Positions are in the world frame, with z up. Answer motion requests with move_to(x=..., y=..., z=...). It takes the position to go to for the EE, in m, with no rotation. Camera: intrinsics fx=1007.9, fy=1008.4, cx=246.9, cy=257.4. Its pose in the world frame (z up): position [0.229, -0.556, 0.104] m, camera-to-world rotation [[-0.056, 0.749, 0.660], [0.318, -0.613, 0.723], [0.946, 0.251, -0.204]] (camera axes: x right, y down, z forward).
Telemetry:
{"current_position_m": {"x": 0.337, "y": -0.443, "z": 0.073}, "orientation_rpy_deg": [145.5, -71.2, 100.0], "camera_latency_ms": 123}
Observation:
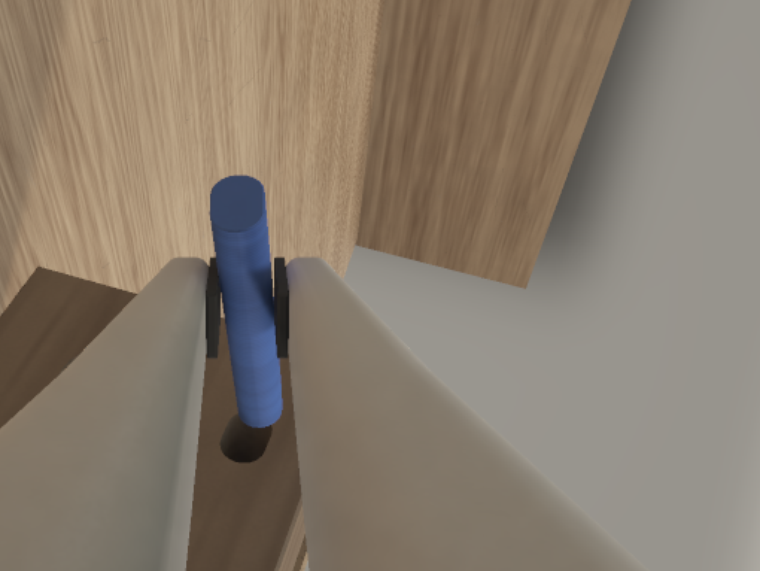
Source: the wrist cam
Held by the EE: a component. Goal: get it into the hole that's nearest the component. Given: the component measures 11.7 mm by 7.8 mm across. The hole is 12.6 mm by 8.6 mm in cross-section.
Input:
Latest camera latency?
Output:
123 ms
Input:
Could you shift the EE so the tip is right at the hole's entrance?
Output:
move_to(x=0.351, y=-0.440, z=0.070)
